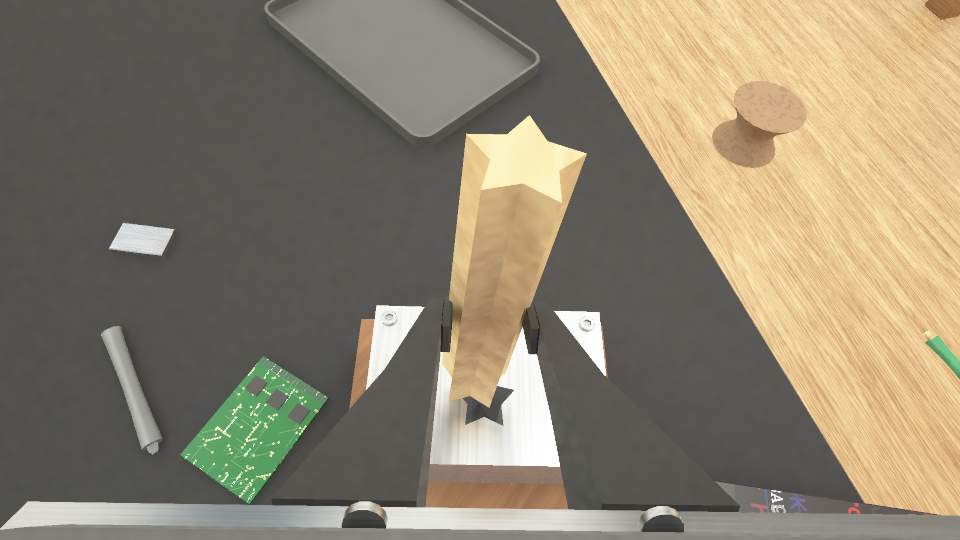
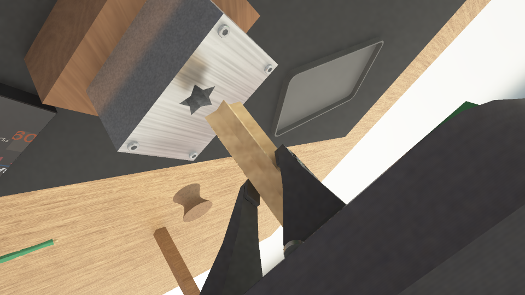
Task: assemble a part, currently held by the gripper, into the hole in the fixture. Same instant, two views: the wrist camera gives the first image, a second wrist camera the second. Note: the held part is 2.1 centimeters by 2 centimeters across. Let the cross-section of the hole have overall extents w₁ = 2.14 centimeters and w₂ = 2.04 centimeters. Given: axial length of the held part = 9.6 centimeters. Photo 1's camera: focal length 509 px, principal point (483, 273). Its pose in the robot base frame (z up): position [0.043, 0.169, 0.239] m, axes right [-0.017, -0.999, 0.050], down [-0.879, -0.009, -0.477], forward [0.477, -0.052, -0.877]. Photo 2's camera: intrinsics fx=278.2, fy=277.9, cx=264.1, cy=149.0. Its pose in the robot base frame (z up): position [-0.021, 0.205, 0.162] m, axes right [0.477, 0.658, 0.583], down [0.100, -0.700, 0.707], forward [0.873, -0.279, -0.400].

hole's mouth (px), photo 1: (484, 399)
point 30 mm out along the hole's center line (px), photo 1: (489, 372)
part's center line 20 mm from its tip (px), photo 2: (244, 141)
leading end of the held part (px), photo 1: (472, 378)
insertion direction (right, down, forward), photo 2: [-0.58, -0.71, 0.40]

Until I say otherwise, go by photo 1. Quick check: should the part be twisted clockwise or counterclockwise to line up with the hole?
counterclockwise

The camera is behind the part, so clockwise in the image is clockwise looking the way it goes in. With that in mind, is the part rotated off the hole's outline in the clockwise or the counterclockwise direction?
It's rotated off in the clockwise direction.
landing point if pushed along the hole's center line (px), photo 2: (207, 94)
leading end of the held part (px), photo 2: (222, 113)

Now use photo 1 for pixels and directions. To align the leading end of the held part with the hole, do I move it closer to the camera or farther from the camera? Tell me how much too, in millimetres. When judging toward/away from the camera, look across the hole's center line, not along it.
1.9 mm closer
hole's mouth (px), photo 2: (198, 99)

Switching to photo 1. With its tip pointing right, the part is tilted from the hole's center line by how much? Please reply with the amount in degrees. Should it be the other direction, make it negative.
-3
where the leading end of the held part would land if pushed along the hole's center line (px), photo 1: (471, 391)
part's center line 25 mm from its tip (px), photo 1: (480, 344)

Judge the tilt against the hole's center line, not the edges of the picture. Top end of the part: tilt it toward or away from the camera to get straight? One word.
toward

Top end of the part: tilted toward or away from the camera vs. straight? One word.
away

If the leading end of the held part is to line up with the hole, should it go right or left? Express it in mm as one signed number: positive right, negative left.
5.0

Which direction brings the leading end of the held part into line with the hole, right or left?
right
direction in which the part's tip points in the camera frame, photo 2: [-0.58, -0.76, 0.30]
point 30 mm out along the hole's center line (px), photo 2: (228, 137)
